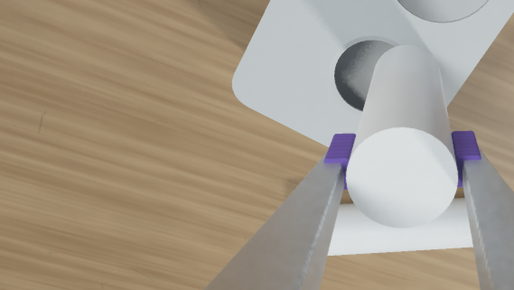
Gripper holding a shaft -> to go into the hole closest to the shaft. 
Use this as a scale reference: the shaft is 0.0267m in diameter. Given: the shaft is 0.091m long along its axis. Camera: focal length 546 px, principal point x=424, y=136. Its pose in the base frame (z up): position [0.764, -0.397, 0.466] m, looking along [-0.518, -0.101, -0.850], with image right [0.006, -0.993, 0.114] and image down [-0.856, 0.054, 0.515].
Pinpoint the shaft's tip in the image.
x=407, y=78

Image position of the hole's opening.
x=373, y=79

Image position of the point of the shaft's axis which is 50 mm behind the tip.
x=405, y=121

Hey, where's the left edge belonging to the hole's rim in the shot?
x=333, y=76

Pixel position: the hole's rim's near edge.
x=375, y=40

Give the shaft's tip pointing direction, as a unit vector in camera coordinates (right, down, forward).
[-0.02, -0.37, 0.93]

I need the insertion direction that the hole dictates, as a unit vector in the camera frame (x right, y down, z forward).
[-0.03, -0.47, 0.88]

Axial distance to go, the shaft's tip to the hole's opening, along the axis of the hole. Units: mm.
2.4 mm

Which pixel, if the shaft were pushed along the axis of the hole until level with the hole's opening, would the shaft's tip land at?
x=407, y=76

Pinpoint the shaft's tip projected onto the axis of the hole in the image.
x=373, y=81

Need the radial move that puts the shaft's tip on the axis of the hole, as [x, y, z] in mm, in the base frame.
[-1.1, 13.2, -1.1]

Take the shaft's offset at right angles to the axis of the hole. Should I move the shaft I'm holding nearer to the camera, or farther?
I should move it farther.

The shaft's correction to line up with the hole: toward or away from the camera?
Away

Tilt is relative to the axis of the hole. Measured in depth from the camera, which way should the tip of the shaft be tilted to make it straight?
Toward the camera

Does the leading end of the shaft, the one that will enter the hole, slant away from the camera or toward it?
away

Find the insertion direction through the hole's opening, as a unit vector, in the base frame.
[-0.05, -0.08, -1.00]

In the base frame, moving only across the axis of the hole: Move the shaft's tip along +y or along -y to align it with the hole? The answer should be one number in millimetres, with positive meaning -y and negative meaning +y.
-13.2

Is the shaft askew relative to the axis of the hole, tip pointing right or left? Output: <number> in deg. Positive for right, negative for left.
1.4
